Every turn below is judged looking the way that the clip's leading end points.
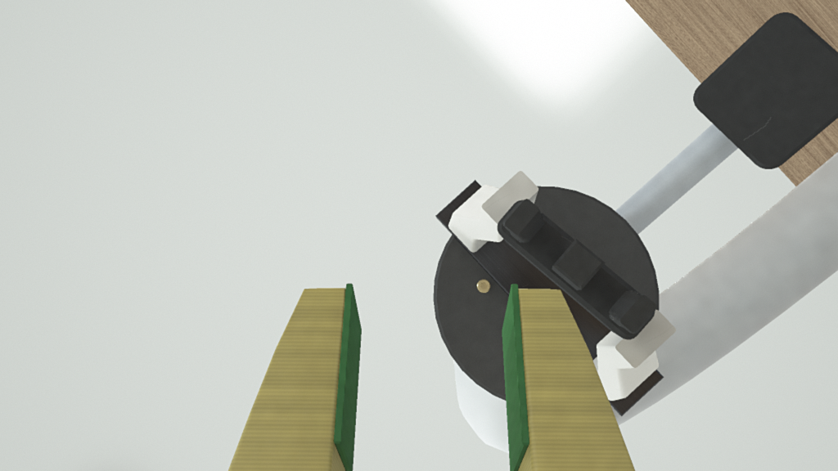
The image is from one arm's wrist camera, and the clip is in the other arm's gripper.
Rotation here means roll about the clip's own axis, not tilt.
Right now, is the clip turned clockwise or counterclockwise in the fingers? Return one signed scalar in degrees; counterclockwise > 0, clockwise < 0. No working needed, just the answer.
-6

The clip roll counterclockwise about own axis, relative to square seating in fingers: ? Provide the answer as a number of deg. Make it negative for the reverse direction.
-6
